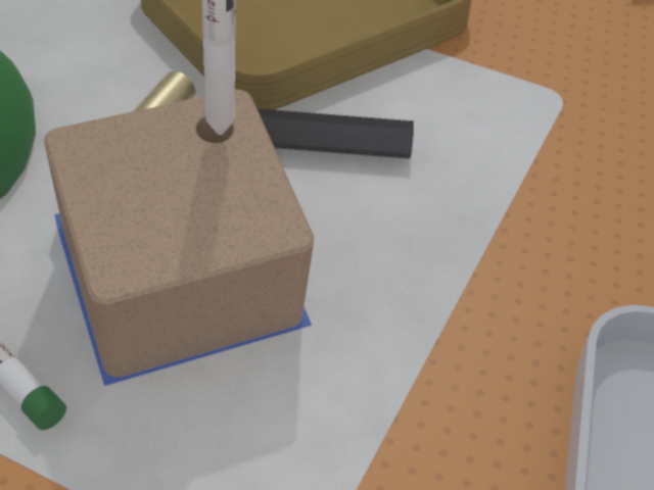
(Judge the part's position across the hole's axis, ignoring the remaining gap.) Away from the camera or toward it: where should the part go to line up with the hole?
Away from it
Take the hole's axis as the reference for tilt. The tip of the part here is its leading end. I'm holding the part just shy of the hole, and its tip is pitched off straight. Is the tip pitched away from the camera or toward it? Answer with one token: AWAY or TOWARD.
AWAY
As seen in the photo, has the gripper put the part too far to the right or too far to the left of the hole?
It has put it too far to the right.
